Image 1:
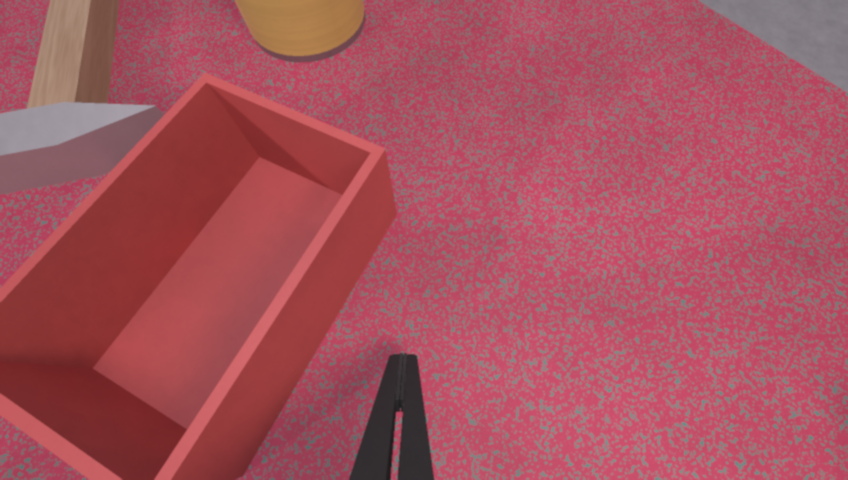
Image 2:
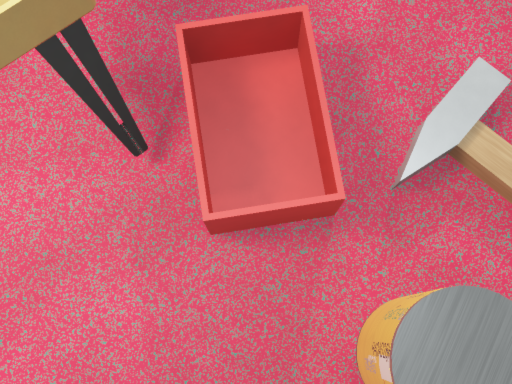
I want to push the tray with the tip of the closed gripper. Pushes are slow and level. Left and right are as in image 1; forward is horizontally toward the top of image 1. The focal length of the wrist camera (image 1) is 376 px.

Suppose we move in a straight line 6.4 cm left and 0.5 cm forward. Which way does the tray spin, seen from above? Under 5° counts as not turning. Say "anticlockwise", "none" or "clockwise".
clockwise

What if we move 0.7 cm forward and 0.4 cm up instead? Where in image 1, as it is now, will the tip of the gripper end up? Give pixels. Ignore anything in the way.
(403, 338)

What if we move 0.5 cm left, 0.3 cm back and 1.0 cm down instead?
(394, 369)

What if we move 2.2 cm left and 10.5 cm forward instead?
(364, 142)
